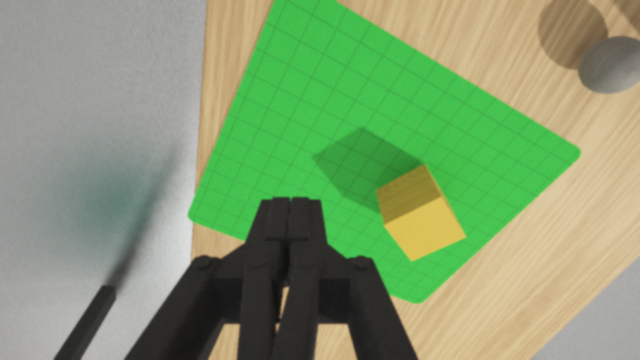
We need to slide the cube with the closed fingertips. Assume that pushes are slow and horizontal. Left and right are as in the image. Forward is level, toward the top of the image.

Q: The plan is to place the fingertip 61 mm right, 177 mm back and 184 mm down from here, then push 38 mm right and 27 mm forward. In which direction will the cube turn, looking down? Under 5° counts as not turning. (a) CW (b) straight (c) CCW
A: c
